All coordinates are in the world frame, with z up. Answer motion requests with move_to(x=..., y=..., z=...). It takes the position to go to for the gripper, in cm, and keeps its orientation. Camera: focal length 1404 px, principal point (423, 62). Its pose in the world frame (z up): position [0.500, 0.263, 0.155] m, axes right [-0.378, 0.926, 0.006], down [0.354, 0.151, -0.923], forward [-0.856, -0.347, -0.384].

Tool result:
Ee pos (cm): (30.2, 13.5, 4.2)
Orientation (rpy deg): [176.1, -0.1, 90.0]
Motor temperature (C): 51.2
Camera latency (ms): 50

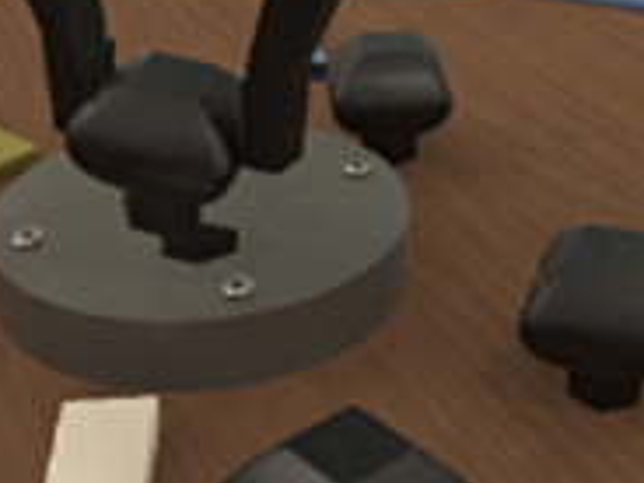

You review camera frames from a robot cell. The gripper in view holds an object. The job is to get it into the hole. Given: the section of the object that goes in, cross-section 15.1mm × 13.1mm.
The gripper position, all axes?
(30.2, 13.5, 4.2)
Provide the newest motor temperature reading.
51.2 C
